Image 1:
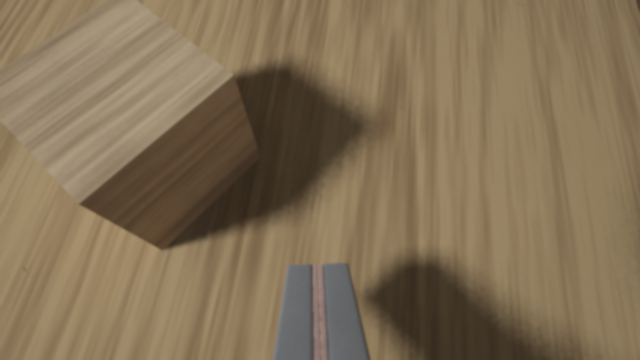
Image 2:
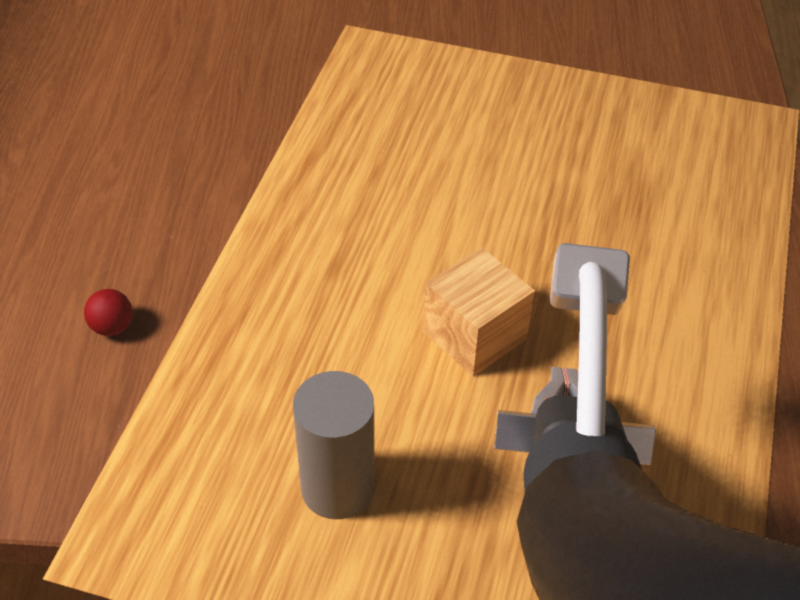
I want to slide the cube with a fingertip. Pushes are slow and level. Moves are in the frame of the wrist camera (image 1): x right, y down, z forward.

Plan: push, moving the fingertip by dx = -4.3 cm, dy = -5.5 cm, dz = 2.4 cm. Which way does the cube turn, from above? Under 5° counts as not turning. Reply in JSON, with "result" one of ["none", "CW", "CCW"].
{"result": "CCW"}
